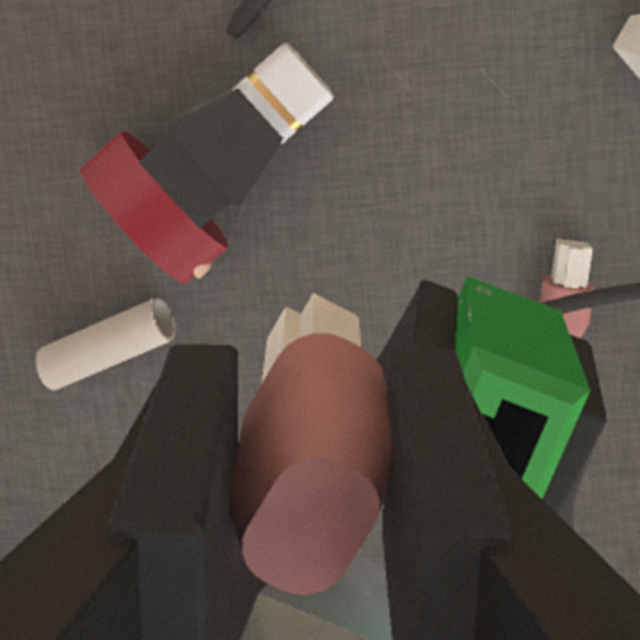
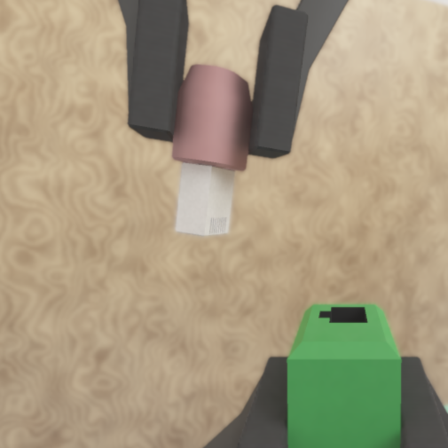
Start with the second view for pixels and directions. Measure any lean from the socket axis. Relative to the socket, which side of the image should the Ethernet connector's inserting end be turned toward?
Right

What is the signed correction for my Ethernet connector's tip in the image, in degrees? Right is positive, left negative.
8°

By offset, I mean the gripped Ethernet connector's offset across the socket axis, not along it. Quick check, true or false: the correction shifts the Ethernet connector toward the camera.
True

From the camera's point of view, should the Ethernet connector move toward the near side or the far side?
Toward the near side.

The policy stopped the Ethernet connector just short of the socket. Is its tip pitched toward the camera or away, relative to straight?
Its tip is pitched away from the camera.

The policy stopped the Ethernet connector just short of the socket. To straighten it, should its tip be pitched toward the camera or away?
Its tip should be pitched toward the camera.

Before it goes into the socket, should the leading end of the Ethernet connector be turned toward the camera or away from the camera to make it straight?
toward

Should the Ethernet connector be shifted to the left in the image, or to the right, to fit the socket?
It should be shifted to the right.
